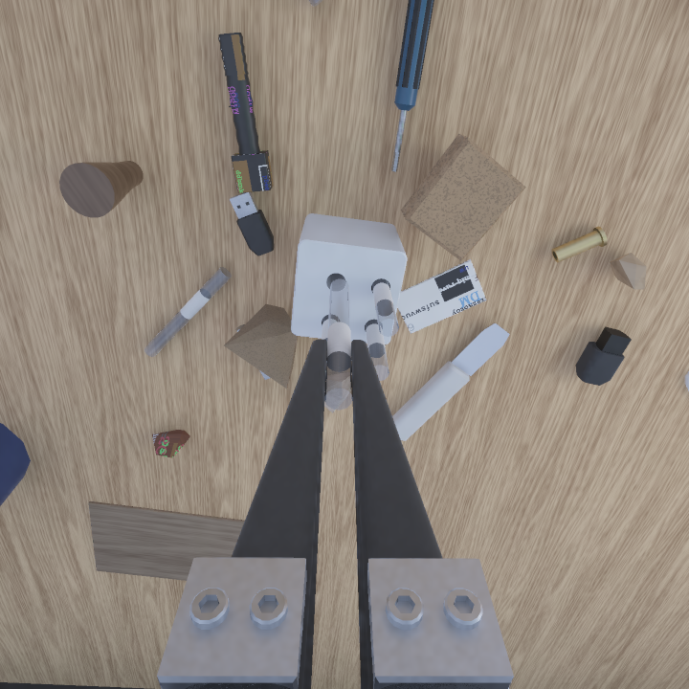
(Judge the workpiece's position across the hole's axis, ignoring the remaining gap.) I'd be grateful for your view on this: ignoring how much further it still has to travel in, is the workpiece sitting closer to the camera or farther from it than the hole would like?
closer
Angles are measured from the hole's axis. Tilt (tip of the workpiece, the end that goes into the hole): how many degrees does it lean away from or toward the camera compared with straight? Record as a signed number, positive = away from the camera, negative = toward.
-3°
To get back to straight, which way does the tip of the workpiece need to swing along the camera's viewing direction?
Away from the camera
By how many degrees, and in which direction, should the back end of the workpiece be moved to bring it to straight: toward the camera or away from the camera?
3°, toward the camera
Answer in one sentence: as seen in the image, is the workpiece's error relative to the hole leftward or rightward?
Its error is rightward.
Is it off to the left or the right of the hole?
right
